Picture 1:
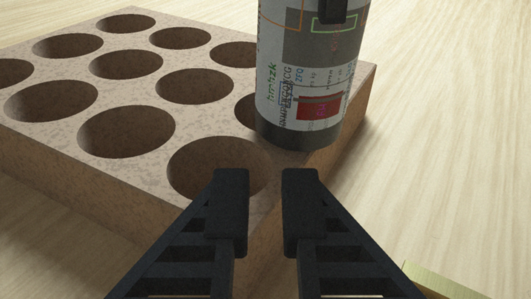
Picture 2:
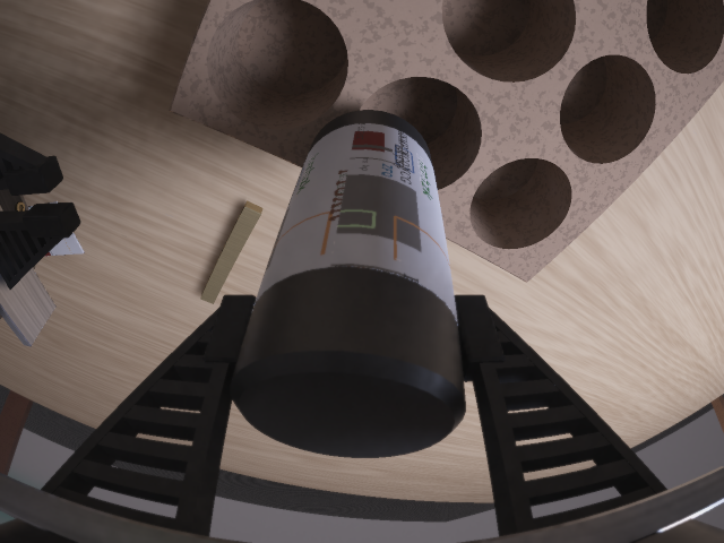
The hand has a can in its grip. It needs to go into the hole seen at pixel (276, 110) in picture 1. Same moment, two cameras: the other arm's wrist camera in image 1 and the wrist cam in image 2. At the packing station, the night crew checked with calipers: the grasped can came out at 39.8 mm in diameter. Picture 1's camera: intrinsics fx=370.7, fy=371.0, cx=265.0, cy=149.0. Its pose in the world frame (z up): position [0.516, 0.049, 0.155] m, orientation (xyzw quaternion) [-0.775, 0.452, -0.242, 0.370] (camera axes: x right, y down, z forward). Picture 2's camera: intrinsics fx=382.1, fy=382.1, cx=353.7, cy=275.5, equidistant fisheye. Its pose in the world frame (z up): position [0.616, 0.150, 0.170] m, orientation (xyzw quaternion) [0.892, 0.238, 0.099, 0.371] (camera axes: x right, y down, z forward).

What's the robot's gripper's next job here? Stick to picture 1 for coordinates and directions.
Swing the can's tail end 4.3° farther from the camera, pivoting on its leading end. Move the can 10.5 mm left and 14.1 mm farther from the camera. Then slide it straight in.
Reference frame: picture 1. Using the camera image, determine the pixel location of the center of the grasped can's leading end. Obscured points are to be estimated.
(297, 125)
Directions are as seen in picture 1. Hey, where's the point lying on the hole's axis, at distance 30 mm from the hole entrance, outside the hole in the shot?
(280, 53)
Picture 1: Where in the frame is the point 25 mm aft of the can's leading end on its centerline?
(303, 78)
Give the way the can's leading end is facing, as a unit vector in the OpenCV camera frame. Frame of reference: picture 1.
[-0.04, 0.74, 0.67]
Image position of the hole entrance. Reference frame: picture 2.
(418, 139)
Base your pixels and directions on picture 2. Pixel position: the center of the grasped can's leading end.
(369, 164)
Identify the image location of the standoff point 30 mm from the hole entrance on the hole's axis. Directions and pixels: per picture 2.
(434, 188)
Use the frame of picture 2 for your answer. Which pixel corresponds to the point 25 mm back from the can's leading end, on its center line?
(365, 208)
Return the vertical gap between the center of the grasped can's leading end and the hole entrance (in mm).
1.5
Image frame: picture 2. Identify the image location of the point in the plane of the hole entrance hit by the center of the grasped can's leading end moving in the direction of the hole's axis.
(369, 162)
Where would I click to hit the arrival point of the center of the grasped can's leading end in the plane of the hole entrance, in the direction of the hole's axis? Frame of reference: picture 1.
(297, 128)
